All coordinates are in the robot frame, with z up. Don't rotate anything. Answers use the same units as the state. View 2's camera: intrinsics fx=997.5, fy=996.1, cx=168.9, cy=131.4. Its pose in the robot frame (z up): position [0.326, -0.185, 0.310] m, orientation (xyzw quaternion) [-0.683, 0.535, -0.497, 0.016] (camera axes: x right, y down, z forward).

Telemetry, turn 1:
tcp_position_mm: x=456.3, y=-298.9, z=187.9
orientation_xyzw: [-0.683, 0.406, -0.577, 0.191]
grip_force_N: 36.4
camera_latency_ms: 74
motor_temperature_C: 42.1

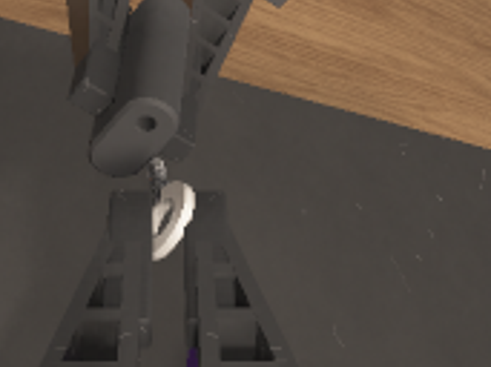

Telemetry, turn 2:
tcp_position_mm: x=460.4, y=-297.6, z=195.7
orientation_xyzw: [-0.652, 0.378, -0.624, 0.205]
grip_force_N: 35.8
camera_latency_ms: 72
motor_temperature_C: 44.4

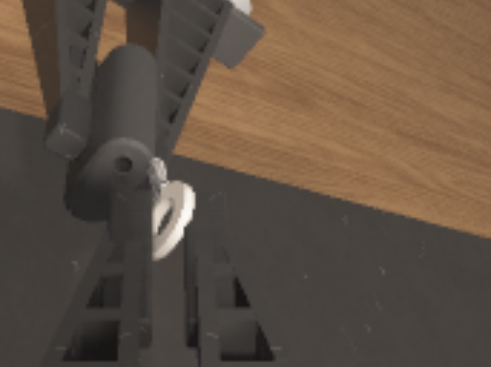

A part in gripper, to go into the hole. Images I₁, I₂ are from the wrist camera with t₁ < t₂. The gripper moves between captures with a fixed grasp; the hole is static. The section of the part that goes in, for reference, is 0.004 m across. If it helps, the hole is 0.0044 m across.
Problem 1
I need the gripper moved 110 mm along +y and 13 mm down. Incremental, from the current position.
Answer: x=0.0, y=110.0, z=-13.0
